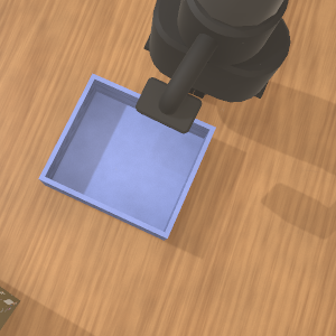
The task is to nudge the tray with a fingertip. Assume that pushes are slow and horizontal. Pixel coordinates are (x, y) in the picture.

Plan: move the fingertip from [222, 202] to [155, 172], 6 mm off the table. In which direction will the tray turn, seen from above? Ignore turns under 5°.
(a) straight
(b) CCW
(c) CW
a
